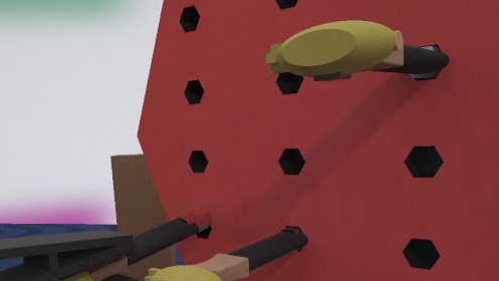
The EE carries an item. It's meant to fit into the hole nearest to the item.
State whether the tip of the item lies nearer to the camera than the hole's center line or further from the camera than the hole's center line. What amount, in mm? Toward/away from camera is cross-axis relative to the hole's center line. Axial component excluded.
3.1 mm nearer
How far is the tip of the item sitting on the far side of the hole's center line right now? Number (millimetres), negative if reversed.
-3.1
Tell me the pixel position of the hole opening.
(201, 227)
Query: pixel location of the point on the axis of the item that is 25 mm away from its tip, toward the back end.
(150, 242)
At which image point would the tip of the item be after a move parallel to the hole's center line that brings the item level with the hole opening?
(205, 217)
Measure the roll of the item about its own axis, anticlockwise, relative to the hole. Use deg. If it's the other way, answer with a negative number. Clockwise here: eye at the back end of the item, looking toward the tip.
-16
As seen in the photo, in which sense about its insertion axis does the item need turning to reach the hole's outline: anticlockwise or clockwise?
anticlockwise
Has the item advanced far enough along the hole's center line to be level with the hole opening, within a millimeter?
yes
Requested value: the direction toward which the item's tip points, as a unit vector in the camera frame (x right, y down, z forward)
[0.70, -0.30, 0.65]
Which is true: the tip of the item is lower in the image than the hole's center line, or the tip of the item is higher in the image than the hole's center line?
higher
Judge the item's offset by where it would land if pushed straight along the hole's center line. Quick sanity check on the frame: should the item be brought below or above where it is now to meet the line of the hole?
Below
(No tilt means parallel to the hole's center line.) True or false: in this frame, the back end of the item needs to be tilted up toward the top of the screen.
True
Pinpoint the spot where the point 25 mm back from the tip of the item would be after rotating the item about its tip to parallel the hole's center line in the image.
(151, 232)
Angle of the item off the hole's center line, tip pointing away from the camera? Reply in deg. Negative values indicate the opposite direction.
-5
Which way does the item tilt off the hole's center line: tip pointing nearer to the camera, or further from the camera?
nearer
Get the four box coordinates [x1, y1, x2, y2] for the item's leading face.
[196, 207, 212, 227]
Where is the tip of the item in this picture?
(204, 217)
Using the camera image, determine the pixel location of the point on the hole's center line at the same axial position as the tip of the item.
(200, 228)
